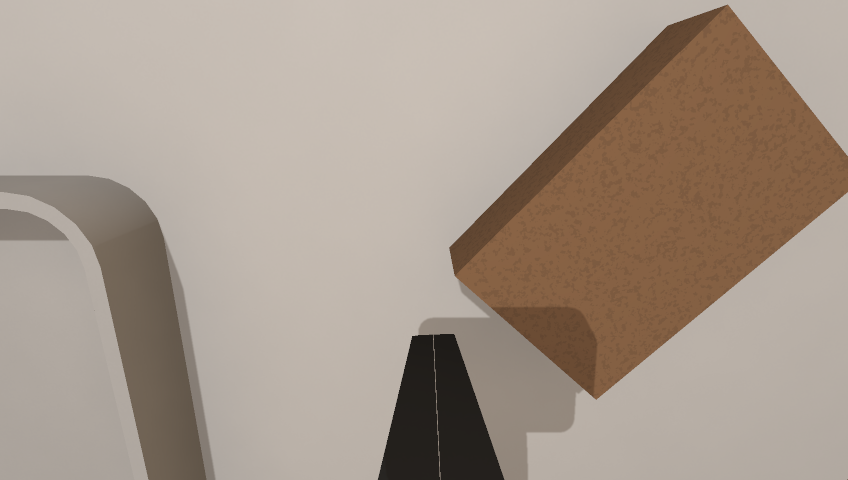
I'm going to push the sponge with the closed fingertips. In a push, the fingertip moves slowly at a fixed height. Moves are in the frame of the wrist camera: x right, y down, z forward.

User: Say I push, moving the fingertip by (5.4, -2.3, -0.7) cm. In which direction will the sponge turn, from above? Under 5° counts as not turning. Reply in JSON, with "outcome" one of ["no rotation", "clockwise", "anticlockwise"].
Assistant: {"outcome": "anticlockwise"}

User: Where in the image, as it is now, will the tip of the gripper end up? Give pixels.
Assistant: (598, 275)

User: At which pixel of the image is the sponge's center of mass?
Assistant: (630, 217)

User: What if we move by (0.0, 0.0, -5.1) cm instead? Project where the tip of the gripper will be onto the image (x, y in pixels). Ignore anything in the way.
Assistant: (438, 391)

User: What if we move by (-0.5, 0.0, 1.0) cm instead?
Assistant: (419, 334)
